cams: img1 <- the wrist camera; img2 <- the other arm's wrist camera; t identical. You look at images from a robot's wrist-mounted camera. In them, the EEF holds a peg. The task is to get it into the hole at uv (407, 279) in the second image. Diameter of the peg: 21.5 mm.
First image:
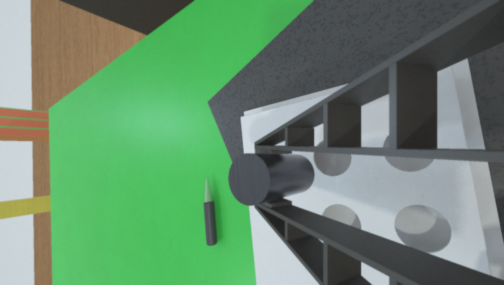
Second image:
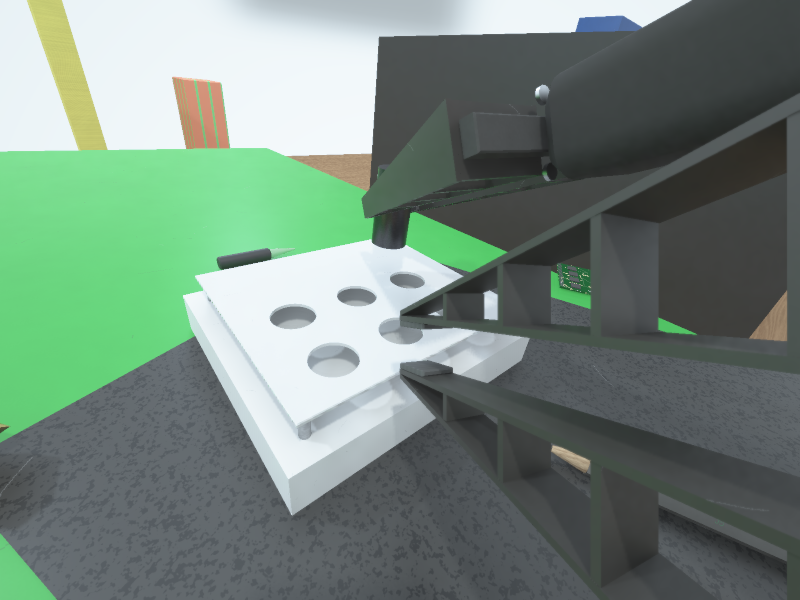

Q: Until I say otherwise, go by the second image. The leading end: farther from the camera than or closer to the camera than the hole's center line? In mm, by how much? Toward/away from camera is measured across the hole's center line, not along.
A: farther, 4.8 mm
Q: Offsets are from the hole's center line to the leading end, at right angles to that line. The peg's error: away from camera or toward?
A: Away from the camera.
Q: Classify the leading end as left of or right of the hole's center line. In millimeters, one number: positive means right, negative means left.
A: -14.5
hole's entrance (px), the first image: [331, 157]
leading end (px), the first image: [296, 173]
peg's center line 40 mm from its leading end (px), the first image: [253, 178]
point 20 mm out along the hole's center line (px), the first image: [318, 158]
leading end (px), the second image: [388, 242]
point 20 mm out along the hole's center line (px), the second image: [411, 251]
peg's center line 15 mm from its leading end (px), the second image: [391, 219]
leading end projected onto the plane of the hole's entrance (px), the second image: [385, 273]
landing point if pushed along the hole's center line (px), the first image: [311, 170]
